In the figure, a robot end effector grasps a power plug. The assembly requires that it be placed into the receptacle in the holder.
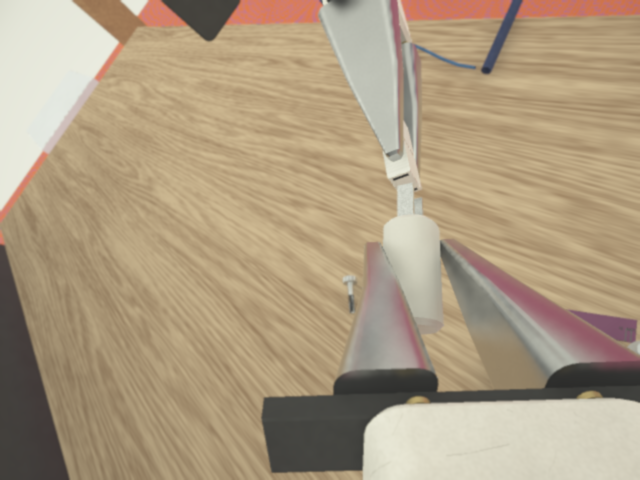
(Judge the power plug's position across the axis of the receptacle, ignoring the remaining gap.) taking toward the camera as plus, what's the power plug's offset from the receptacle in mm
+1.3 mm
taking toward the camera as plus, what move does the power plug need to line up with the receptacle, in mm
-1.3 mm
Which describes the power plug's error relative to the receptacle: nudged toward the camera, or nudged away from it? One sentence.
It's nudged toward the camera.
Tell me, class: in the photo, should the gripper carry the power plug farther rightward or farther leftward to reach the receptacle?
It should carry it farther leftward.
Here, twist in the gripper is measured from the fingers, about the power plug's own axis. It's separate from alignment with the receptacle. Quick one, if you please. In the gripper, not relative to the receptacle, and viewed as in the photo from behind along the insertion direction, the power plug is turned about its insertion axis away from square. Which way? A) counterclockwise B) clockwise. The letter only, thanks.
A
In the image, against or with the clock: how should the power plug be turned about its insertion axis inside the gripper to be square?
with the clock
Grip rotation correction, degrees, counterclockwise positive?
-29.0°
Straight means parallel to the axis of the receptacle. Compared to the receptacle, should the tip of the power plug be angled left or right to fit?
Left.
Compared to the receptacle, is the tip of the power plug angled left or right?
Right.
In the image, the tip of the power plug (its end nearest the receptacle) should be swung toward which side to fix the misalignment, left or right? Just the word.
left
